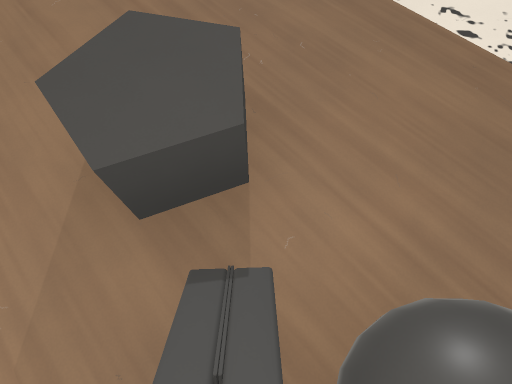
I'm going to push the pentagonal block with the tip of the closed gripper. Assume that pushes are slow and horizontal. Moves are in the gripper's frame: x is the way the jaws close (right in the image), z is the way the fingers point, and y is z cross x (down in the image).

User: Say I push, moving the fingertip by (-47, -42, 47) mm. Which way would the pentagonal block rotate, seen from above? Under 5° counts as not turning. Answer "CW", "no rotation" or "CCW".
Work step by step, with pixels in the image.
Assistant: The push goes from (231, 278) to (125, 133).
In the image, it goes mostly up.
The center of mass is at (164, 112). Projected to the push's height, it's at (169, 124).
The push's line passes left of the center of mass.
Pushing up, left of the center of mass, turns it clockwise.
Answer: CW

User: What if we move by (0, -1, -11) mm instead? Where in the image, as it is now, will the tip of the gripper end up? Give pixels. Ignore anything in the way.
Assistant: (229, 297)
